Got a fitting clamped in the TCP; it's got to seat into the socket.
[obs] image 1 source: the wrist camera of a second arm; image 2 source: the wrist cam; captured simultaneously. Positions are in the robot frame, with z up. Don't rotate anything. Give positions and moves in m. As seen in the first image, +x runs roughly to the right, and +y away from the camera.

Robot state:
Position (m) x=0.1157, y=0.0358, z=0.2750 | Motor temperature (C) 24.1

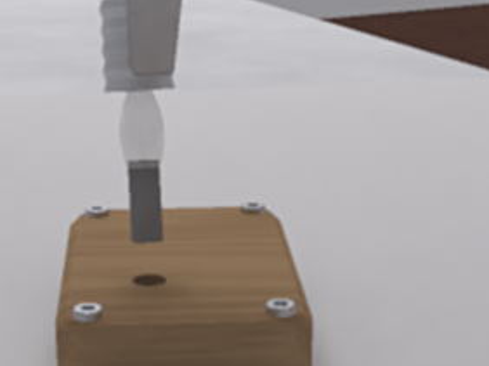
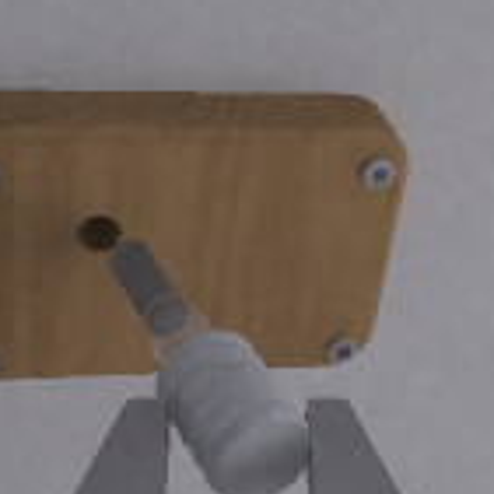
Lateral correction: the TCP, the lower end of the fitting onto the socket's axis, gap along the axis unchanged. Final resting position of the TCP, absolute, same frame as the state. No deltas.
x=0.1159, y=0.0325, z=0.2750
